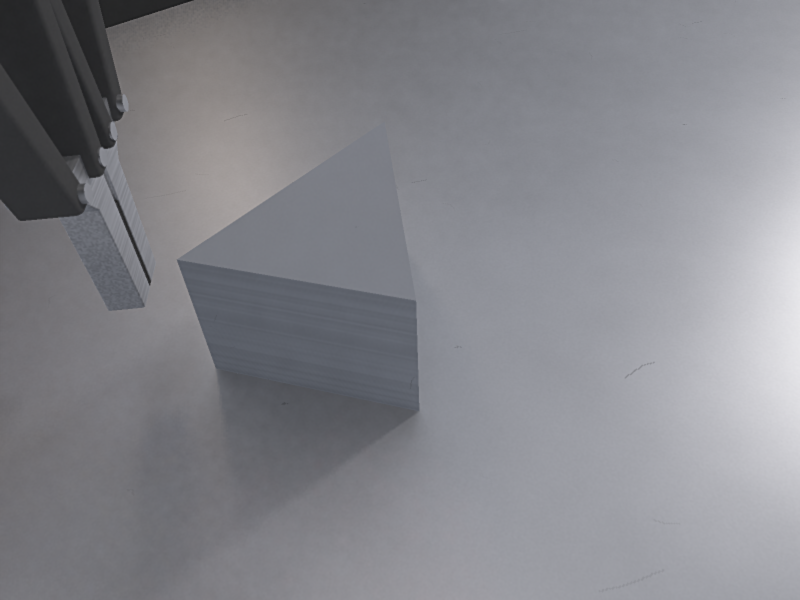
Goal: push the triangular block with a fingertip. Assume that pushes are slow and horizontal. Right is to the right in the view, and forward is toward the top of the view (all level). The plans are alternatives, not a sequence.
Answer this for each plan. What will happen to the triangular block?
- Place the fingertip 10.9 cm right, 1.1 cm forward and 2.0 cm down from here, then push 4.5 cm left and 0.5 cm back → It slides along with almost no turn.
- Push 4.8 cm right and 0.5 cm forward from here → It slides, and turns counterclockwise by about 30° (seen from above).
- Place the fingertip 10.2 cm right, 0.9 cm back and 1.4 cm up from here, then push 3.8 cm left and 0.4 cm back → It slides, and turns clockwise by about 25° (seen from above).
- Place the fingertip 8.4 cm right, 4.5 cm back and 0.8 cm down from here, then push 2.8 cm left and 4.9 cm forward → It slides, and turns counterclockwise by about 20° (seen from above).
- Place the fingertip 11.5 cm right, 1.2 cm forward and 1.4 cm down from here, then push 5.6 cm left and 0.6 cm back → It slides along with almost no turn.
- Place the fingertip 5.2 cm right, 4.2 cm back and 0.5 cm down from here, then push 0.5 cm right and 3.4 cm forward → It slides along with almost no turn.
